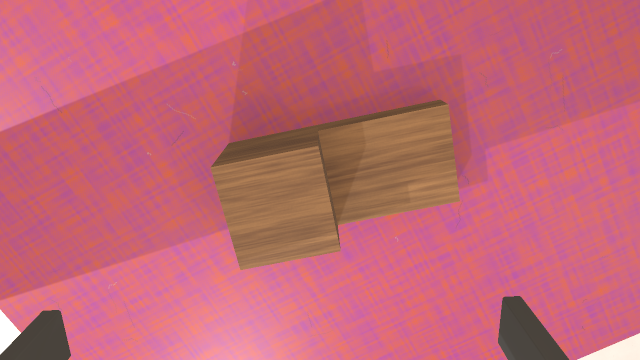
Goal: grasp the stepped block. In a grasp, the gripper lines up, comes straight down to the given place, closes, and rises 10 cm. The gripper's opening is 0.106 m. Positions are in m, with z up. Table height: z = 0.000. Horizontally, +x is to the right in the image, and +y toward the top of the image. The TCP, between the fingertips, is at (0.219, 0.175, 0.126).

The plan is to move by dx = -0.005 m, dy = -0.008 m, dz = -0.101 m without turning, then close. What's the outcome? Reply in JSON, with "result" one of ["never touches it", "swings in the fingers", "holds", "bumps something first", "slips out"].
{"result": "holds"}

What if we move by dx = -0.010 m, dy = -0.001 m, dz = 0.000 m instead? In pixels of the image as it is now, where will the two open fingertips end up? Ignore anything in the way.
(25, 337) and (458, 324)

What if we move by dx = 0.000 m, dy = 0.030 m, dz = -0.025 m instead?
(93, 185) and (478, 174)

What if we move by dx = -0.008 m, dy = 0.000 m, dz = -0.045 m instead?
(109, 249) and (424, 240)
